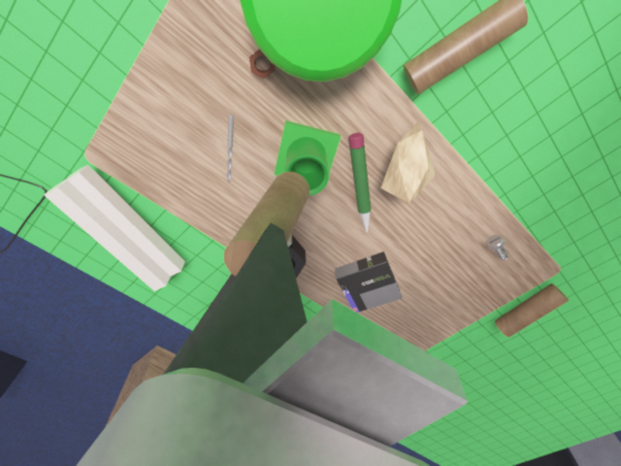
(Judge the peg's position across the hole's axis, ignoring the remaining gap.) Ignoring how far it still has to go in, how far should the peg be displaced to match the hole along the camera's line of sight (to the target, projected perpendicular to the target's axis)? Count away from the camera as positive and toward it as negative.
+10.1 mm
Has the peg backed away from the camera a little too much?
No
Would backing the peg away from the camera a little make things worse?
No
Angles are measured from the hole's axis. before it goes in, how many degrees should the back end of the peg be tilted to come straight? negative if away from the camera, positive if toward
-2°
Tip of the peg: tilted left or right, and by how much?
Right by 13°
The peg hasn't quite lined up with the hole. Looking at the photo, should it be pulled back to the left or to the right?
It should be pulled back to the right.
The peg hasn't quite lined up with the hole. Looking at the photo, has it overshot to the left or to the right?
It has overshot to the left.
